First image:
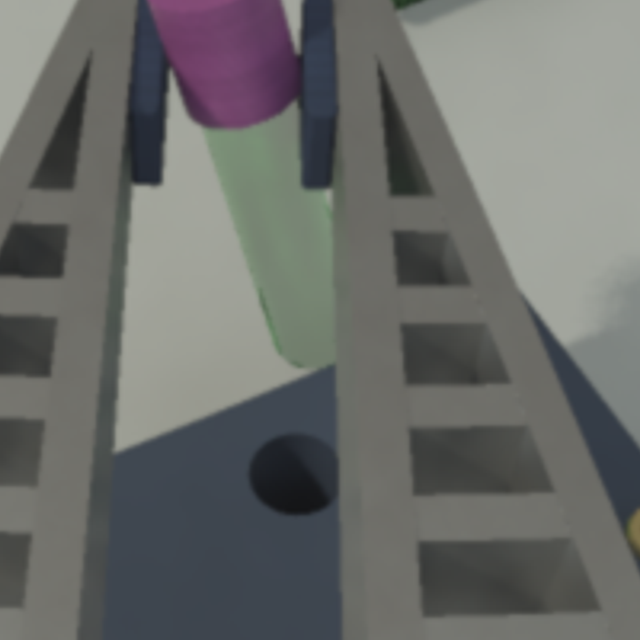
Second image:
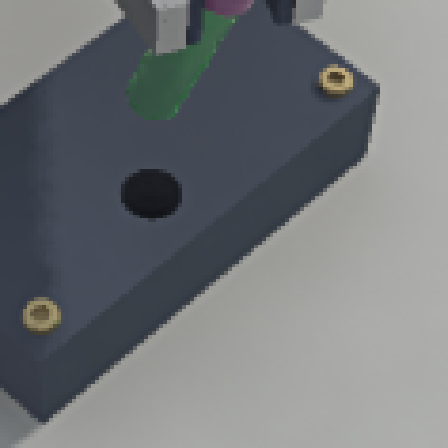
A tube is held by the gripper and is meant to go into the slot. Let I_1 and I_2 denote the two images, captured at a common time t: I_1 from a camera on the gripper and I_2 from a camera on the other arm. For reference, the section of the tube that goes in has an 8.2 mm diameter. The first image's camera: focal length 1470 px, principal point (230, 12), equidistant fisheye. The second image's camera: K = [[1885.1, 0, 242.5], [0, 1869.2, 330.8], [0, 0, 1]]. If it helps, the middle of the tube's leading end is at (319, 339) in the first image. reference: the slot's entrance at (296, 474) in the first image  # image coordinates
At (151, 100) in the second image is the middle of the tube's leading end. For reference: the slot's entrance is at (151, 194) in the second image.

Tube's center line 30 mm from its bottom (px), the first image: (240, 81)
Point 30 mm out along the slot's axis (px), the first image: (312, 309)
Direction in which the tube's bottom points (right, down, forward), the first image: [0.24, 0.81, 0.53]
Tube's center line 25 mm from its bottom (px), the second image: (209, 3)
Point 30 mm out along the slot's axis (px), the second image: (157, 73)
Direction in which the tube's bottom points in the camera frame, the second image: [-0.36, 0.44, 0.82]
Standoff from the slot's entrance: 24.6 mm
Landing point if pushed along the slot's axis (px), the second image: (147, 197)
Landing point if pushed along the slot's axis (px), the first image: (305, 470)
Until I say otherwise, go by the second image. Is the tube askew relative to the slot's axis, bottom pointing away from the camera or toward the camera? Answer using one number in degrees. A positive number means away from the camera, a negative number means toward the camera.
4
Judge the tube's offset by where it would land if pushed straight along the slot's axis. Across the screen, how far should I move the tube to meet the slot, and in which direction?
0.7 mm to the right
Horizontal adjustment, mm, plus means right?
0.7 mm
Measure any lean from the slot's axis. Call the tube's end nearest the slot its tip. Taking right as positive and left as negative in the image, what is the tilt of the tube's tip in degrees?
-17°
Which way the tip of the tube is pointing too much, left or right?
It points too much to the left.
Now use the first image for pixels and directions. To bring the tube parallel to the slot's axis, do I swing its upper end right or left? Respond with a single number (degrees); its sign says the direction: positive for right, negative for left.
16
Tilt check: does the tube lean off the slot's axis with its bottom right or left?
Right
